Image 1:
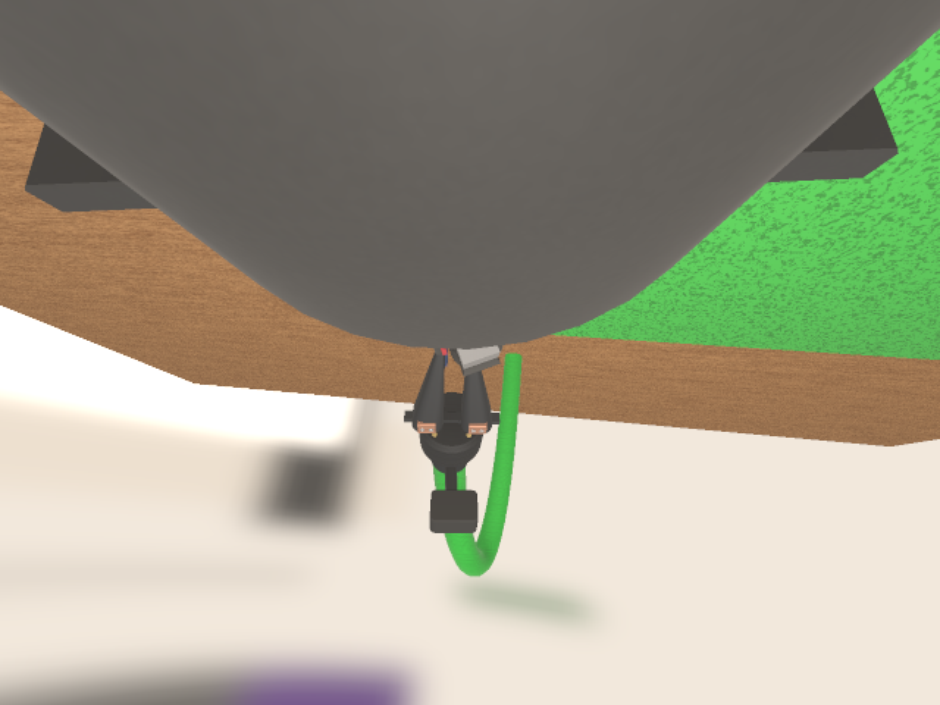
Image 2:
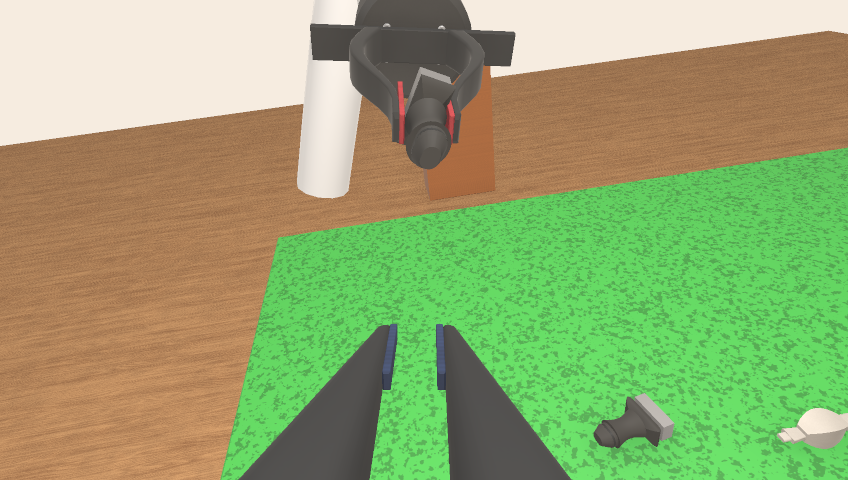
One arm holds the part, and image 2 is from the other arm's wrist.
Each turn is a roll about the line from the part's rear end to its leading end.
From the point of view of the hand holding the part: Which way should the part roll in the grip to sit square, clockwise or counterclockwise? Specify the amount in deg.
17° clockwise
